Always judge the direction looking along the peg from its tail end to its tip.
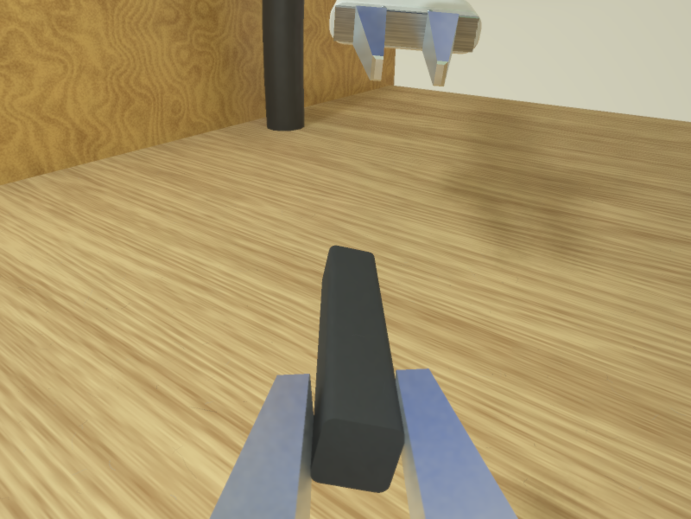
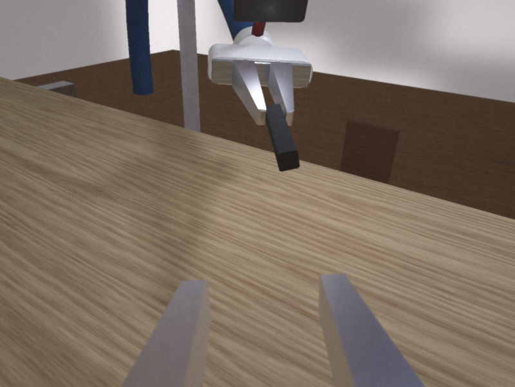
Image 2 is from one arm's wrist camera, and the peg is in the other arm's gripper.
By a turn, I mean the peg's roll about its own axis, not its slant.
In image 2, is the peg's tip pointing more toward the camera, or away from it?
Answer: toward
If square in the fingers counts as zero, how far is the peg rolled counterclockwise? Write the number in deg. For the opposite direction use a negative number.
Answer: -15
